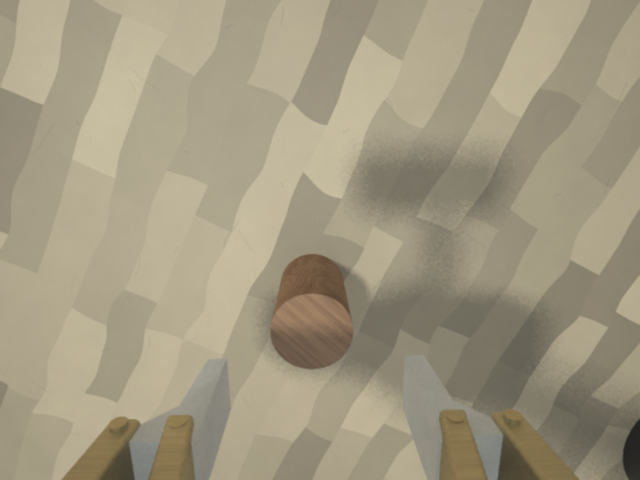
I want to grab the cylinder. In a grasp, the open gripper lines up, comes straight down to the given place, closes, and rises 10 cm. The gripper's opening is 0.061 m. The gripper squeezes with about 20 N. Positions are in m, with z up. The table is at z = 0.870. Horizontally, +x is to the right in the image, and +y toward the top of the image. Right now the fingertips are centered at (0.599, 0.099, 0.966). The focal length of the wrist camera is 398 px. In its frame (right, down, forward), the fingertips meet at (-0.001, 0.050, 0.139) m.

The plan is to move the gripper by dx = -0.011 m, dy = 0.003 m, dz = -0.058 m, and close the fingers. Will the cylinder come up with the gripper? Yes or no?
Yes

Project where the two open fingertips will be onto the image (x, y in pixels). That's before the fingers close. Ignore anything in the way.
(231, 307) and (355, 305)

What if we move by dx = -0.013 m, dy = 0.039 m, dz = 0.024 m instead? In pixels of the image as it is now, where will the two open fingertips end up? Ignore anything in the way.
(151, 311) and (380, 307)

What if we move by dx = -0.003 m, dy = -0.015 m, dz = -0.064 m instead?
(250, 335) and (368, 333)
